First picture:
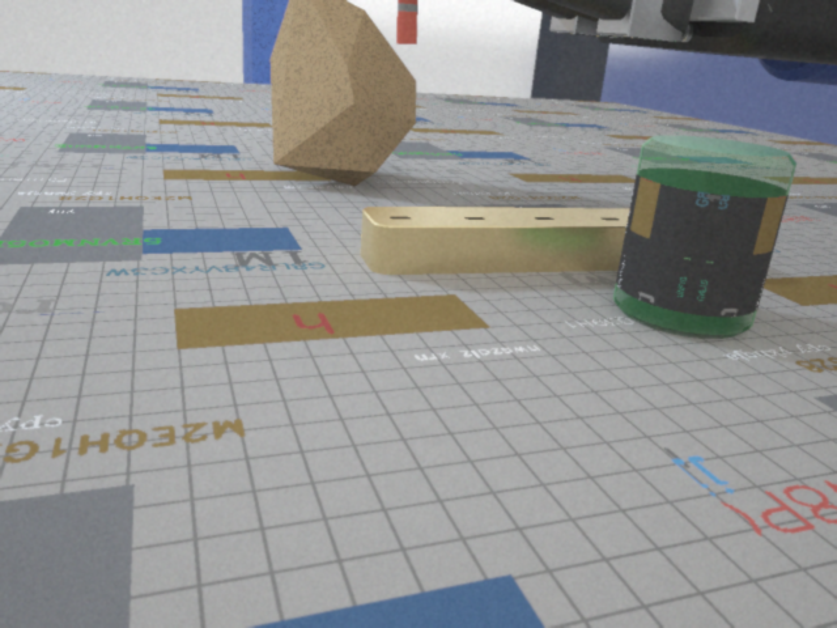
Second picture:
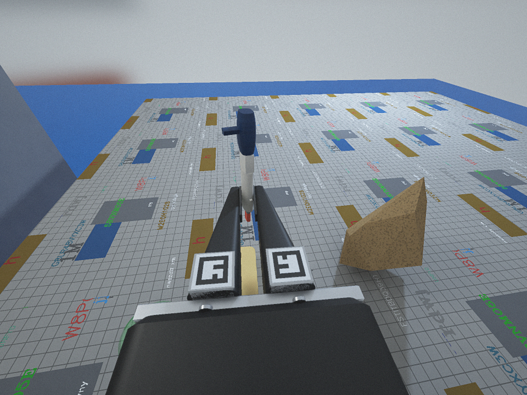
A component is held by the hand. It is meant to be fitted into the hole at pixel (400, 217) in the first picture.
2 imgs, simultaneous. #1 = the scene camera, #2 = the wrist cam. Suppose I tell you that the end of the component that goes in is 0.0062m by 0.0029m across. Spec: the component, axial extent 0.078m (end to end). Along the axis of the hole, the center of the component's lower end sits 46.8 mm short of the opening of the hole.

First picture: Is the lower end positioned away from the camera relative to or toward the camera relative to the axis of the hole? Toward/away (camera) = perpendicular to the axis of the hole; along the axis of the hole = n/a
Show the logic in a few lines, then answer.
The first picture: lower end at (406, 44), hole at (400, 217)
The second picture: lower end at (247, 219), hole at (239, 255)
Let g be the gap along the axis, d the offset away from the first picture's camera, and s the offset to the right in the first picture
s ≈ -1.5 mm
In the first picture it looks 47.5 mm out along the axis: 0.97 g + 0.24 d = 47.5
In the second picture it looks 8.7 mm across the axis (right is positive): 0.94 d - 0.34 s = 8.7
Solving: g = 46.8 mm, d = 8.7 mm
=> away
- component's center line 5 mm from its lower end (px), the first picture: (407, 24)
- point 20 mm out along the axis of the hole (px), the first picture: (405, 147)
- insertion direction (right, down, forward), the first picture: [-0.08, 0.93, 0.37]
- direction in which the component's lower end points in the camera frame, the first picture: [-0.03, 0.93, 0.36]
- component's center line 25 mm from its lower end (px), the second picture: (247, 192)
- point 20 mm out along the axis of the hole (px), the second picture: (238, 241)
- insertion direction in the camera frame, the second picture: [-0.02, 0.76, 0.65]
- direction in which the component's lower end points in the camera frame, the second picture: [-0.03, 0.78, 0.62]
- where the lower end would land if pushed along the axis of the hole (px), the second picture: (249, 255)
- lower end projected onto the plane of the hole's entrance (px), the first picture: (395, 210)
